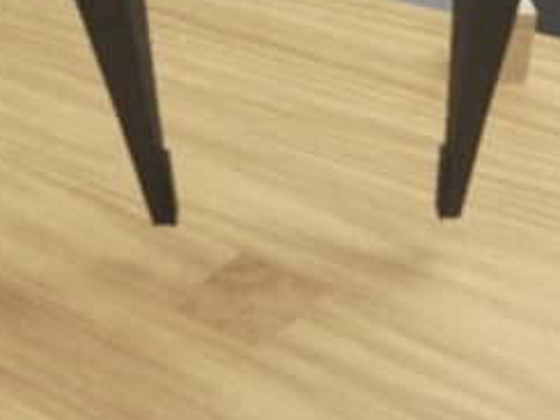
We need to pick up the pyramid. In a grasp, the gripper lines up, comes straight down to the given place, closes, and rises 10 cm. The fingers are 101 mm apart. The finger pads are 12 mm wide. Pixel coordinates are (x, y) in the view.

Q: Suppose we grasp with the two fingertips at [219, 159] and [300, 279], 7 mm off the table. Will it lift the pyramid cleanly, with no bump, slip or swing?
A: No
